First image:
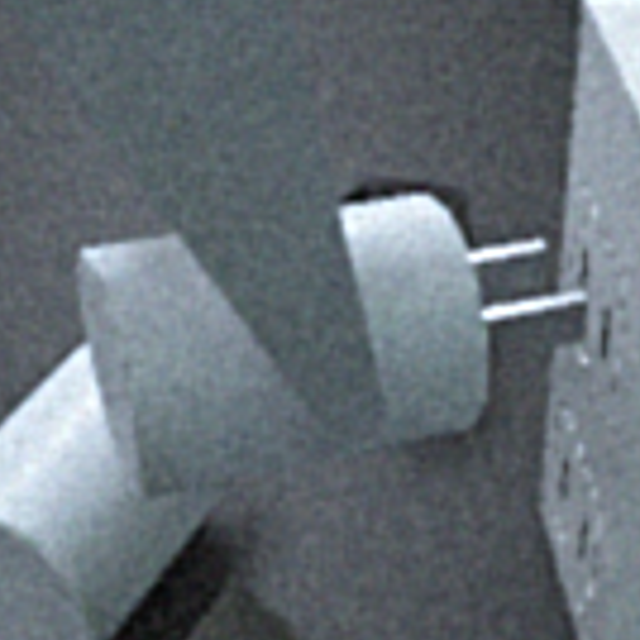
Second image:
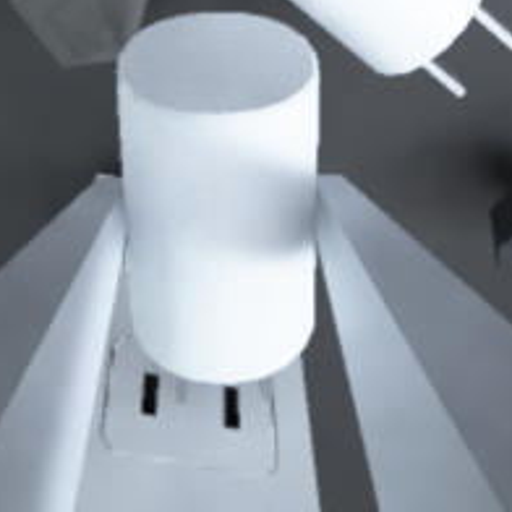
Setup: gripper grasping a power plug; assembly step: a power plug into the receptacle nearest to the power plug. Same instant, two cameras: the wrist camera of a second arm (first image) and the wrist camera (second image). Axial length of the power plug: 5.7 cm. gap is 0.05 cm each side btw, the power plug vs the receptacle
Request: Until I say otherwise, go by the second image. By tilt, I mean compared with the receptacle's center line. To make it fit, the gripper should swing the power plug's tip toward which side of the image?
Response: Left

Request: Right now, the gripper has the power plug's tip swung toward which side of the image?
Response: Right

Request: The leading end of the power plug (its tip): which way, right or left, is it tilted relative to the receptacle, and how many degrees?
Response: Right, 12°

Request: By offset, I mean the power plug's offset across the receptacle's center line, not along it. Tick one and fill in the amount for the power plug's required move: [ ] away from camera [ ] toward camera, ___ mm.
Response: Toward camera, 2.0 mm

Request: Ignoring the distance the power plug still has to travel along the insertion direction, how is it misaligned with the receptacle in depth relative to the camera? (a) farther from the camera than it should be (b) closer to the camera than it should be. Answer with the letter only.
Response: a

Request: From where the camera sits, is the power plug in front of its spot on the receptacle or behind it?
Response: behind

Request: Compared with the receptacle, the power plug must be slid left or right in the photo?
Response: Left
